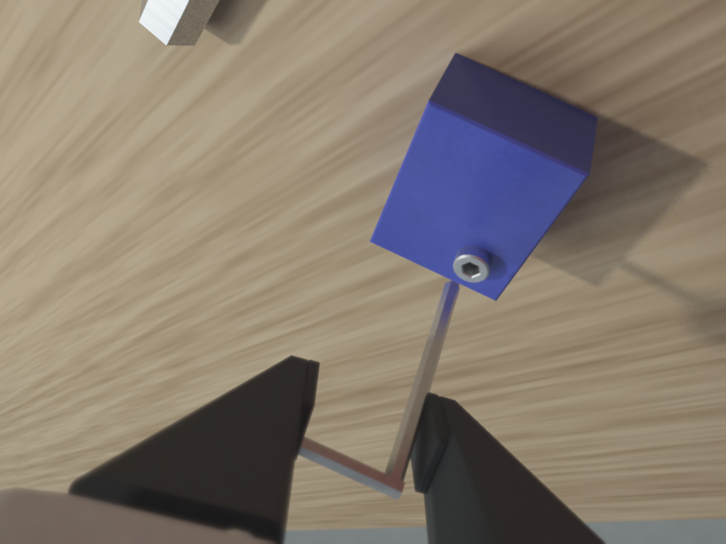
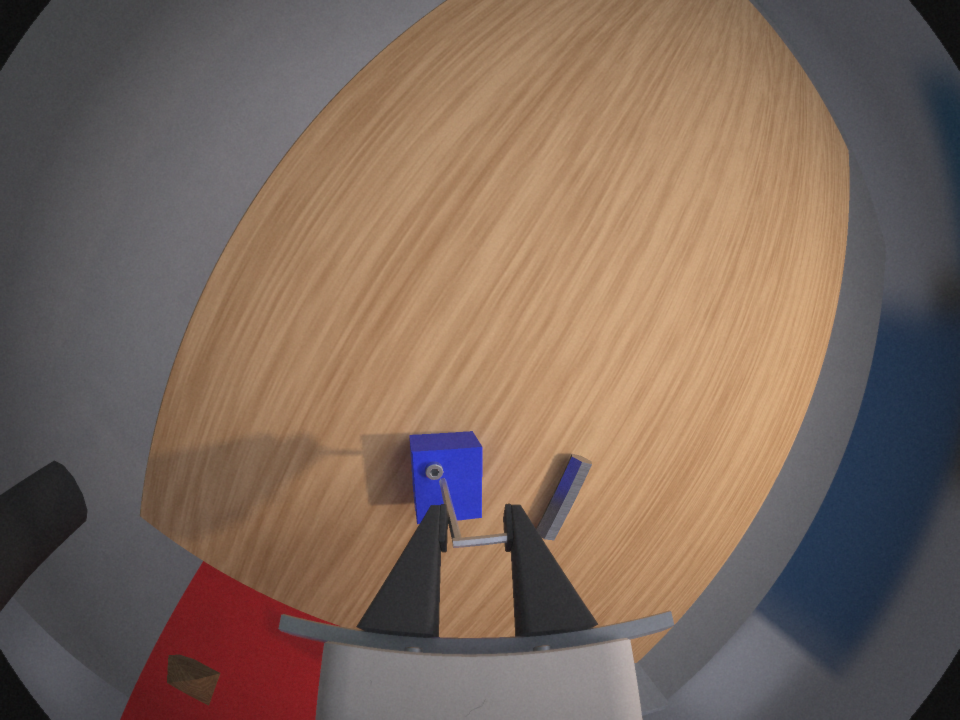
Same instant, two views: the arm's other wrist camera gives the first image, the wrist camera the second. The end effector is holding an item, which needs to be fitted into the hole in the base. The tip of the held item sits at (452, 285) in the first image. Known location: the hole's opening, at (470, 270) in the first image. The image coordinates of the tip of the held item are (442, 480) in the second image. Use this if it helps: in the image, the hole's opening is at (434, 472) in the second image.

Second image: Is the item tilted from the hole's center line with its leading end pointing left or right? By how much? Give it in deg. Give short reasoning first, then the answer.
Leading end at (442, 480)
30 mm back along its center line: (451, 516)
If it were straight, that would be at (453, 518)
The difference has a component of 2.1 px left
At about 2.71 px/mm, that's 2.1 / 2.71 = 0.8 mm
Its rear end leans asin(0.8 / 30) = 2° that way, so its leading end points right
Answer: right, 2°
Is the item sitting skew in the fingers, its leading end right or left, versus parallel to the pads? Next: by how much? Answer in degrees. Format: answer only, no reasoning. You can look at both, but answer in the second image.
left, 10°
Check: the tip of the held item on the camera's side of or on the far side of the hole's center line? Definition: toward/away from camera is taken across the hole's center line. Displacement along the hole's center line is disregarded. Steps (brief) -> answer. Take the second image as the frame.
The second image: leading end at (442, 480), hole at (434, 472)
The first image: leading end at (452, 285), hole at (470, 270)
Let g be the gap along the axis, d the offset away from the second image's camera, and s the offset to the right in the second image
s ≈ 2.6 mm
In the second image it looks 4.4 mm out along the axis: 0.46 g + 0.89 d - 0.02 s = 4.4
In the first image it looks 4.3 mm out along the axis: 0.69 g - 0.73 d + 0.01 s = 4.3
Solving: g = 7.4 mm, d = 1.2 mm
Answer: far side
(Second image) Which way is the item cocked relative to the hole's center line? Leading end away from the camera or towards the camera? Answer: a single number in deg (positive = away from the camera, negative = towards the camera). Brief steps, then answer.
Leading end at (442, 480)
30 mm back along its center line: (451, 516)
If it were straight, that would be at (453, 518)
The difference has a component of 2.2 px towards the camera
At about 2.17 px/mm, that's 2.2 / 2.17 = 1.0 mm
Its rear end leans asin(1.0 / 30) = 2° that way, so its leading end points away from the camera
Answer: 2
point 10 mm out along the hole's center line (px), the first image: (460, 300)
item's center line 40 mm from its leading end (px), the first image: (402, 449)
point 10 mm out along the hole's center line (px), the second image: (437, 482)
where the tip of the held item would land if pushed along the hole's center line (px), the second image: (440, 473)
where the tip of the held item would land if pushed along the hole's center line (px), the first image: (460, 263)
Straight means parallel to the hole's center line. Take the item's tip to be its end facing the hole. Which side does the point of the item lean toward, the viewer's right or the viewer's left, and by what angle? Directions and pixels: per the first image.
The viewer's left, 2°
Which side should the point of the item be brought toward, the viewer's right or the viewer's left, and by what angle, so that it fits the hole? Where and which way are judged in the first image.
The viewer's right, 2°
